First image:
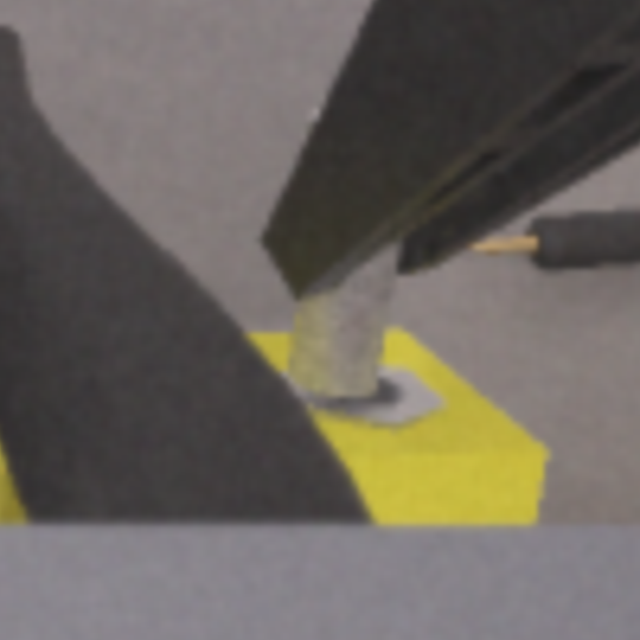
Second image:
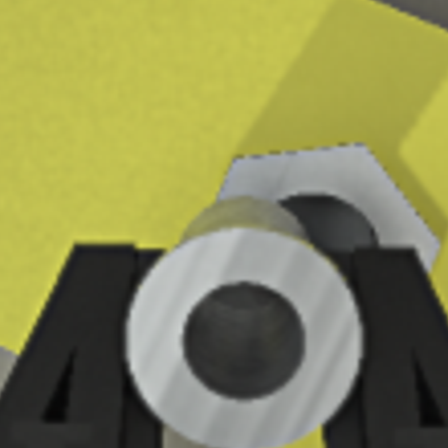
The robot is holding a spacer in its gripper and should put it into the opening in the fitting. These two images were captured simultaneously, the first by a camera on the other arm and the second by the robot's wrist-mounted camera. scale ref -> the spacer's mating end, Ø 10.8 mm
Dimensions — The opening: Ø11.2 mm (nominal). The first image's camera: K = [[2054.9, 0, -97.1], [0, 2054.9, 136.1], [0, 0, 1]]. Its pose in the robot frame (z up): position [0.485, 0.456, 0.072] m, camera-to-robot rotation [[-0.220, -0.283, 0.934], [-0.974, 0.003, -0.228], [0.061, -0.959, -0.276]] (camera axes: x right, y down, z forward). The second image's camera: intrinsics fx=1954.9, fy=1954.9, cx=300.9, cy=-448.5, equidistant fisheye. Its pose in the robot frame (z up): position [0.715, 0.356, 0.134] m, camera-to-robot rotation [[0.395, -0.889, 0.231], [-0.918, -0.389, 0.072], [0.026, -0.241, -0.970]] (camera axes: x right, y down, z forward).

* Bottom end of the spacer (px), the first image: (331, 378)
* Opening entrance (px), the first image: (360, 388)
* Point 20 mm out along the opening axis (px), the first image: (380, 234)
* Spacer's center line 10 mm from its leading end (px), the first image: (344, 302)
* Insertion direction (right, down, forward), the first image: [-0.06, 0.96, 0.28]
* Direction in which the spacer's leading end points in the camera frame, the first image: [-0.08, 0.95, 0.30]
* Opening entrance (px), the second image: (312, 260)
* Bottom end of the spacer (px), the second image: (244, 262)
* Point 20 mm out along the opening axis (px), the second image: (321, 294)
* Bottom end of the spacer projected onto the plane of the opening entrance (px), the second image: (244, 259)
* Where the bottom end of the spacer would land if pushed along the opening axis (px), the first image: (329, 396)
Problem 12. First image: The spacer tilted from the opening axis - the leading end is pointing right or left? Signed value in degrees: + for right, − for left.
-2
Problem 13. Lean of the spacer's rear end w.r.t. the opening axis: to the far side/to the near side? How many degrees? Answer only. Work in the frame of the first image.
1° to the near side
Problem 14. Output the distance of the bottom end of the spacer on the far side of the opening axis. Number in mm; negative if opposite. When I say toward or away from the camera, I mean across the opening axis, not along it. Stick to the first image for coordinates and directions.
-4.1
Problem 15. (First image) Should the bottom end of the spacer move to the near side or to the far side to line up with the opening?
Far side
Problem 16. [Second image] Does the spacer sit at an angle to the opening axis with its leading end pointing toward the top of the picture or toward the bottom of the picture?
Up
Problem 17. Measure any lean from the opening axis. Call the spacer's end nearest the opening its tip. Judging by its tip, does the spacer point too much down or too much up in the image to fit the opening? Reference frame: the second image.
up
